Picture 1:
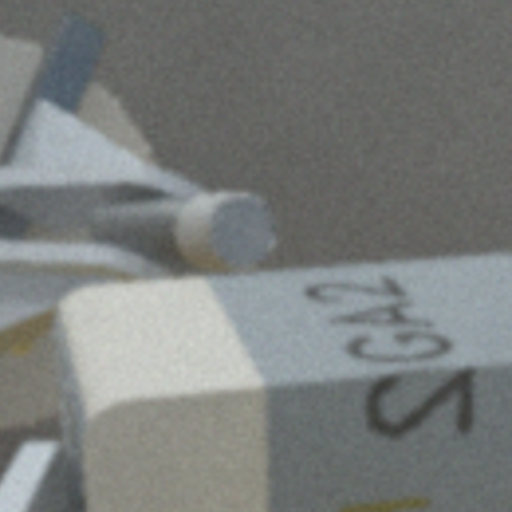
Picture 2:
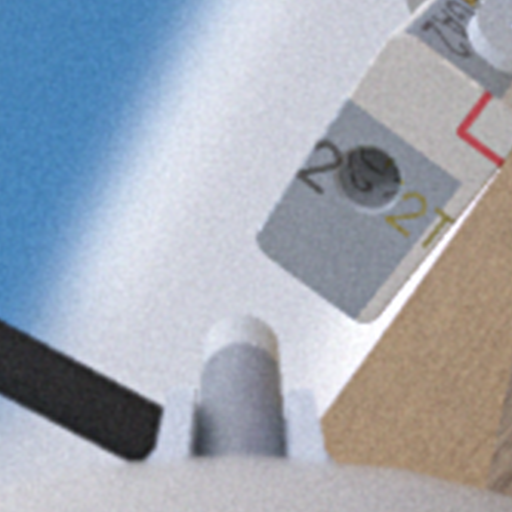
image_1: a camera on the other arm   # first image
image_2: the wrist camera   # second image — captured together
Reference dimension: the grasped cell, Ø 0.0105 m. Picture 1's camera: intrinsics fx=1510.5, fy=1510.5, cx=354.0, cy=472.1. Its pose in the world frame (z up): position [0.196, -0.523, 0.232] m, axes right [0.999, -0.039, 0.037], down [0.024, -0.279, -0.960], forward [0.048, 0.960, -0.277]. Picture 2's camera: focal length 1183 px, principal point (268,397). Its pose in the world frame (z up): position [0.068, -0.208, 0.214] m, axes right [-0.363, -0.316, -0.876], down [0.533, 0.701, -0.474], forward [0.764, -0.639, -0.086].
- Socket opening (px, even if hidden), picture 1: (302,372)
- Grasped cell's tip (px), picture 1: (243,231)
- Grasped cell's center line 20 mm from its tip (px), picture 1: (180,232)
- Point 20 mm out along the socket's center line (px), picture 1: (263,311)
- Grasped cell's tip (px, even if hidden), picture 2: (241,349)
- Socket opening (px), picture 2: (368,179)
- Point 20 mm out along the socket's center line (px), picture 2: (333,223)
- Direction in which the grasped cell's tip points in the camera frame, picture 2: [-0.02, -0.41, 0.91]
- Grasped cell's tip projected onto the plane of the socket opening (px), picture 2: (358,201)
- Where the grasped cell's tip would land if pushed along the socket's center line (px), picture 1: (344,376)
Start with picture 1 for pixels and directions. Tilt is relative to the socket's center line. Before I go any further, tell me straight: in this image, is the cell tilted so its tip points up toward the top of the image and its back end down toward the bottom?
Yes
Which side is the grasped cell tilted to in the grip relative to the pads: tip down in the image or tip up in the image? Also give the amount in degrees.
0°
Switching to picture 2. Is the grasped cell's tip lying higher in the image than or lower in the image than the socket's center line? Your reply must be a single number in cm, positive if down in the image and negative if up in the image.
0.42
